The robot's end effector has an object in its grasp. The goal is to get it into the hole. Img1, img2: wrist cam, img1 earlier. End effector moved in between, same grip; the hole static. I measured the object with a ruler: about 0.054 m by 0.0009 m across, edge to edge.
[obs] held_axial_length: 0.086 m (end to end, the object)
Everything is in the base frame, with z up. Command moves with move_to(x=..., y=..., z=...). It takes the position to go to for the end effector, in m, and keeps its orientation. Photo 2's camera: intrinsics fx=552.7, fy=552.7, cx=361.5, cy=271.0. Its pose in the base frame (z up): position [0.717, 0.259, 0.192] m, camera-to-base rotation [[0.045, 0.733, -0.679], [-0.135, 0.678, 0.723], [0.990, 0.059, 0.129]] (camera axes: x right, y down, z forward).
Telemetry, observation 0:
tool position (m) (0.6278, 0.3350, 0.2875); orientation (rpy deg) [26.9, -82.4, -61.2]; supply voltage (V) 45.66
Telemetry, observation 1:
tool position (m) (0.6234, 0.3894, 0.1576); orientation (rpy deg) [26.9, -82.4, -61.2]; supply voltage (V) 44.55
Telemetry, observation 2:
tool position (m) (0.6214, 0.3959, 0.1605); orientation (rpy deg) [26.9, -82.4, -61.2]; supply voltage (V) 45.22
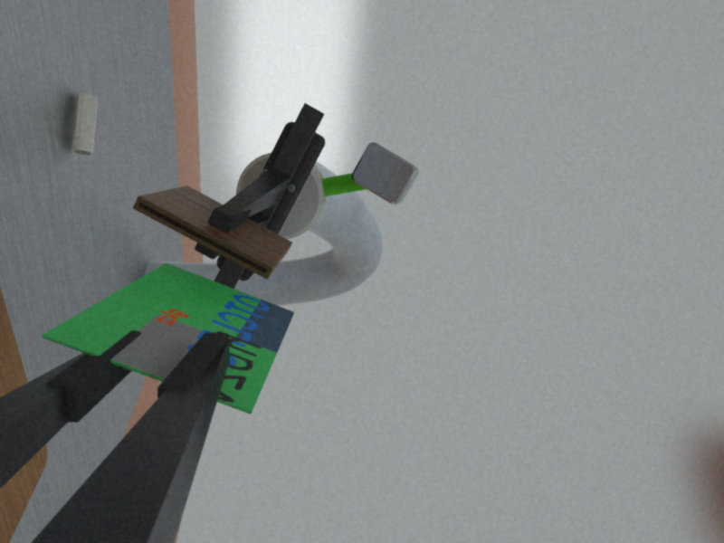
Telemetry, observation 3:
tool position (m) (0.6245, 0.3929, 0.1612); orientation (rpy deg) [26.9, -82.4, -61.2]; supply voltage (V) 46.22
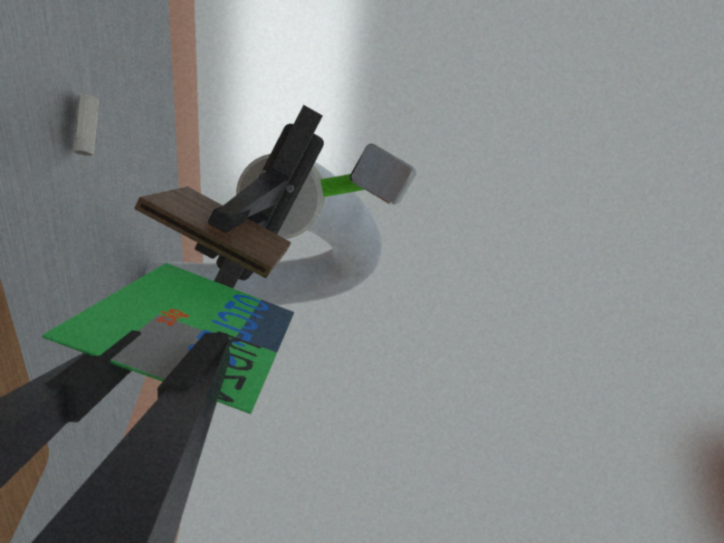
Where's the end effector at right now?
(0.6245, 0.3929, 0.1612)
